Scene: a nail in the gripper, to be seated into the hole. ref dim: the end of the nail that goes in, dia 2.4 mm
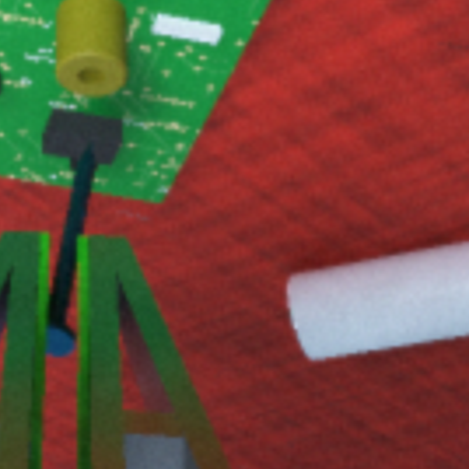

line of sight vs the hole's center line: 54°
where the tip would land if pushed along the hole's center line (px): [91, 72]
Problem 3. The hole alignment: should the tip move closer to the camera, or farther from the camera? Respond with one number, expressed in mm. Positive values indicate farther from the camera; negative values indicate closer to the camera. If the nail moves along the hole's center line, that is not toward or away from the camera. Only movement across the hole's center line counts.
1
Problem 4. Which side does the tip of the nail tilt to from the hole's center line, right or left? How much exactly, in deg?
9° right
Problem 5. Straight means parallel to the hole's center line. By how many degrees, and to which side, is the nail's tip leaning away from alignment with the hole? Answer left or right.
9 degrees, right
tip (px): [90, 143]
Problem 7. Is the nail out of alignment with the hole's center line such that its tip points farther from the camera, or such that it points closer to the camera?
farther
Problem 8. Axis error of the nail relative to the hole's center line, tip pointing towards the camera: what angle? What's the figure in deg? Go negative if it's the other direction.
-7
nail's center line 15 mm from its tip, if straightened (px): [90, 257]
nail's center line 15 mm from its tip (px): [70, 245]
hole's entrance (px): [91, 76]
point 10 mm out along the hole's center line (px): [91, 143]
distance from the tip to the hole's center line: 1 mm
